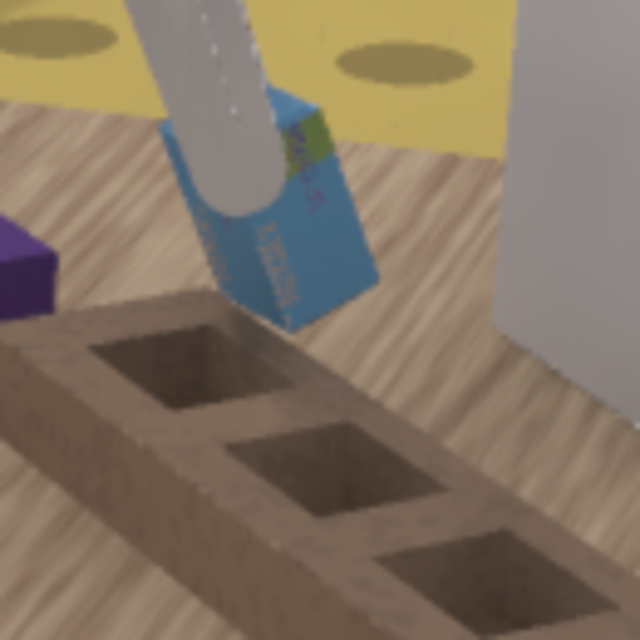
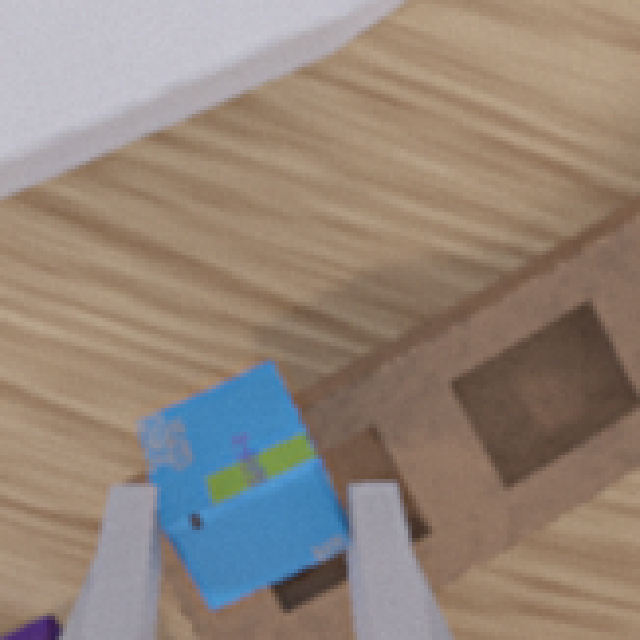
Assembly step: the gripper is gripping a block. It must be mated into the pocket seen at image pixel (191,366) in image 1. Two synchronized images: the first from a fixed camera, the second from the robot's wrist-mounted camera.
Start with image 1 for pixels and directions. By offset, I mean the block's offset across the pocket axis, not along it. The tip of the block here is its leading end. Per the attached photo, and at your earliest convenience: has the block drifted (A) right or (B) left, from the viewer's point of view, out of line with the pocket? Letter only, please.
A
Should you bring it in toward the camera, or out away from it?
In toward the camera
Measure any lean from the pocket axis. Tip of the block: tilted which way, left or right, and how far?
21° to the right
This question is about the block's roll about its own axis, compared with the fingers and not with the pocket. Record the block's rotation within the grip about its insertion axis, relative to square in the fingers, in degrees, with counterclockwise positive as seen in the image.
+23°
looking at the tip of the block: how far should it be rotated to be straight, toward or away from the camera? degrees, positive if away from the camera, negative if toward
-7°
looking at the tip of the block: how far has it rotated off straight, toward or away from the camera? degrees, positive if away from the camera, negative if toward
+7°
